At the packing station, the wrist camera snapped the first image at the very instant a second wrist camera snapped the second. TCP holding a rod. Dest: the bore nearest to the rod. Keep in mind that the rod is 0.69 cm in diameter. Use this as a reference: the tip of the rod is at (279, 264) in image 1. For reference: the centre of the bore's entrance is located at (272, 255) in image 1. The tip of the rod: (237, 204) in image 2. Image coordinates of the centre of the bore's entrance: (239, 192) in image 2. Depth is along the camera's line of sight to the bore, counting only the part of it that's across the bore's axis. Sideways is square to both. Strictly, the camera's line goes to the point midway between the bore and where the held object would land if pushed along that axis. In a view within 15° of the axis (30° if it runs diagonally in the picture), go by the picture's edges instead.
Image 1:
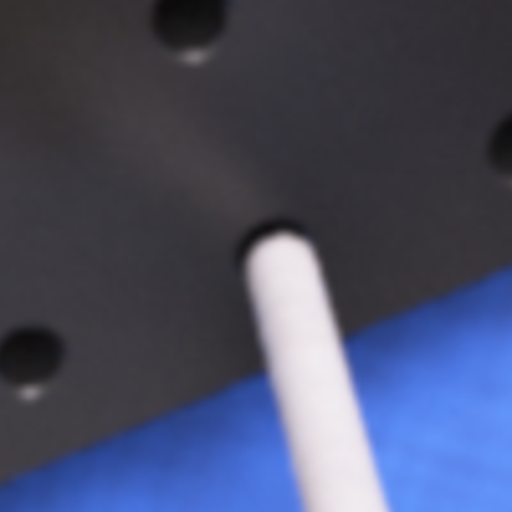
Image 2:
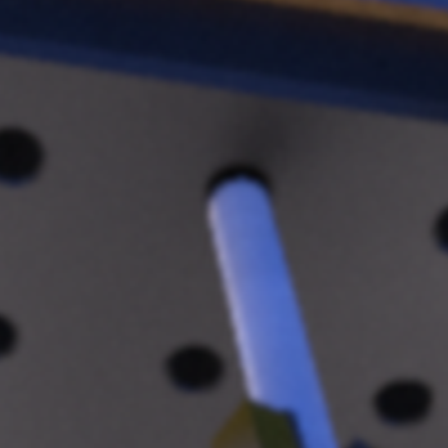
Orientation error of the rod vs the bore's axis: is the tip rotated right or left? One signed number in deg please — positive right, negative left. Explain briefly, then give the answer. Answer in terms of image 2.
Tip at (237, 204)
30 mm back along its center line: (275, 353)
If it were straight, that would be at (233, 356)
The difference has a component of 41.8 px right
At about 9.35 px/mm, that's 41.8 / 9.35 = 4.5 mm
Its tail end leans asin(4.5 / 30) = 9° that way, so its tip points left
Final answer: -9
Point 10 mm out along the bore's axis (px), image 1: (298, 298)
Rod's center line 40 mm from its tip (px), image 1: (341, 499)
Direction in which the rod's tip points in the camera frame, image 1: [-0.01, -0.67, 0.75]
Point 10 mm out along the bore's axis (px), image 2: (238, 238)
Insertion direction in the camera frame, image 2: [0.14, -0.68, 0.72]
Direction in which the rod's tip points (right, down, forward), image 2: [-0.01, -0.67, 0.75]
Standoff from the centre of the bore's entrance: 2.6 mm
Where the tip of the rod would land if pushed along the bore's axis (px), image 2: (238, 193)
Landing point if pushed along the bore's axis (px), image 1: (273, 254)

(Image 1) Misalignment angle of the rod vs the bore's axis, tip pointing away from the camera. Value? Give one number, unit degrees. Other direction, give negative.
-1
